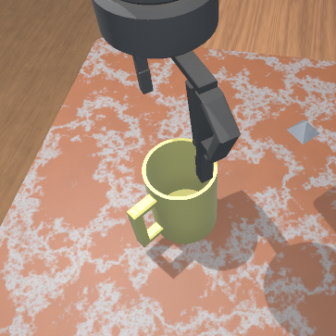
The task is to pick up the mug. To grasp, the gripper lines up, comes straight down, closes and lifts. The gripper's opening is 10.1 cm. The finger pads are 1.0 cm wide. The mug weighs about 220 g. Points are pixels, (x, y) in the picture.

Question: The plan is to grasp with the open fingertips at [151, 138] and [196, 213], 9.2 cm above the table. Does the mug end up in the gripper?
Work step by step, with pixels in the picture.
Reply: Way in: clear.
The fingers overlap it by 0.6 cm from their tips.
Width at the pads: 7.2 cm
Once gripped, the pads press on it head-on.
Weight: about 220 g
Center of mass: [179, 200], 0.7 cm horizontally from the middle of where it's gripped
The pads can hold that.
Answer: Yes
